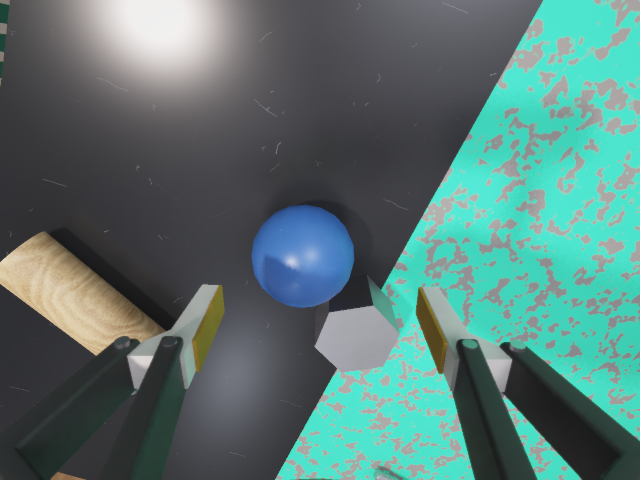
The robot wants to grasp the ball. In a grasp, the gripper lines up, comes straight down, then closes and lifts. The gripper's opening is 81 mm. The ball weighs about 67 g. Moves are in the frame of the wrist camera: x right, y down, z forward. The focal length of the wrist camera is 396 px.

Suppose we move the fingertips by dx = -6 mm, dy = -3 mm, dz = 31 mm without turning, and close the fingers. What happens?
The fingers miss it, and close on air.
